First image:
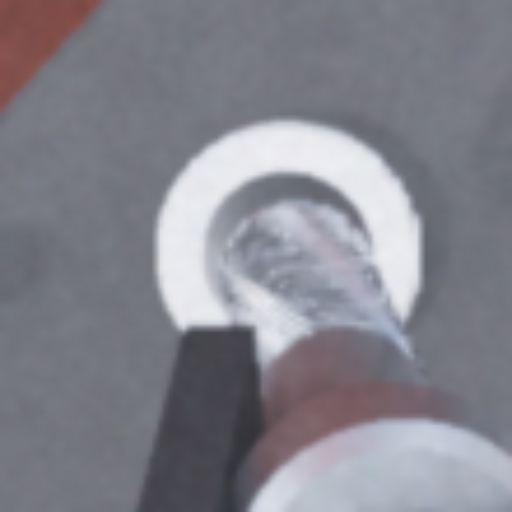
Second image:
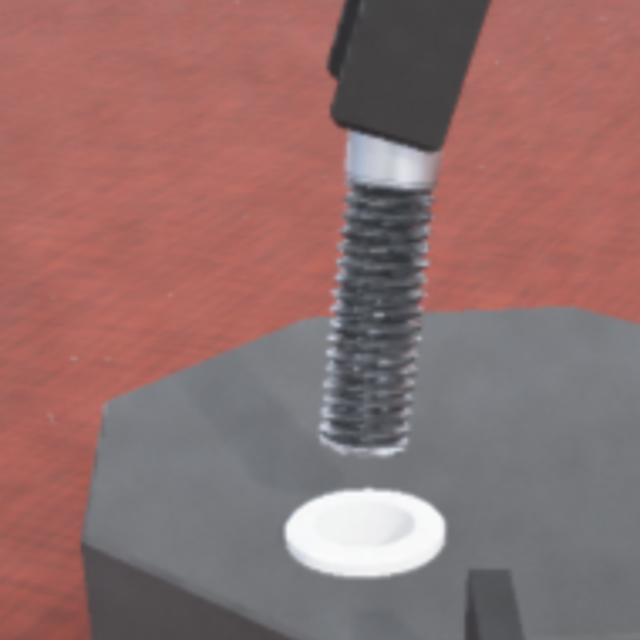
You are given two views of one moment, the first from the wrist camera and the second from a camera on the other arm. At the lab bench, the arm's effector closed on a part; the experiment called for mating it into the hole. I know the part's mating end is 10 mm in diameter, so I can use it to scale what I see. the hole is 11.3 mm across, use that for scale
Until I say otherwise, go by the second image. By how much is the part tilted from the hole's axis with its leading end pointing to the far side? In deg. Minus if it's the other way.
-11
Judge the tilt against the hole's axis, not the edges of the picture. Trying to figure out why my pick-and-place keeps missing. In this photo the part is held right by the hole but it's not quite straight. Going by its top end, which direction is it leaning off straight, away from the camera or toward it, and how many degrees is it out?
Away from the camera, 11°
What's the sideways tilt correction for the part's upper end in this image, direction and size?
Left, 7°
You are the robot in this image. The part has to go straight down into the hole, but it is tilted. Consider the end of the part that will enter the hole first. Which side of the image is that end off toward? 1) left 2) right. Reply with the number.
1
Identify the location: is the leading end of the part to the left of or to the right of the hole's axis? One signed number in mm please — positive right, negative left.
0
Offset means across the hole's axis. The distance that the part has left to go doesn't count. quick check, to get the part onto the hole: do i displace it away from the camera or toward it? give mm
toward the camera, 1 mm
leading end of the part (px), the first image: (296,274)
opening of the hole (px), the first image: (288,256)
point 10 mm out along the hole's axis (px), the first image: (271,278)
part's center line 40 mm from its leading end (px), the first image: (366,484)
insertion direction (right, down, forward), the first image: [0.00, -0.21, 0.98]
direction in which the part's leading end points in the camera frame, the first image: [-0.18, -0.33, 0.92]
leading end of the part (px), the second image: (362,445)
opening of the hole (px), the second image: (364,523)
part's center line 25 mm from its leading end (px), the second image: (388,208)
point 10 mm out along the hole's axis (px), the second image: (363,440)
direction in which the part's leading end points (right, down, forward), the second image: [-0.09, 0.93, 0.36]
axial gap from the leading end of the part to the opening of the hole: 9 mm
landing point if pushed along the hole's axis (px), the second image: (364,518)
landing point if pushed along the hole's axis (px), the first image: (310,256)
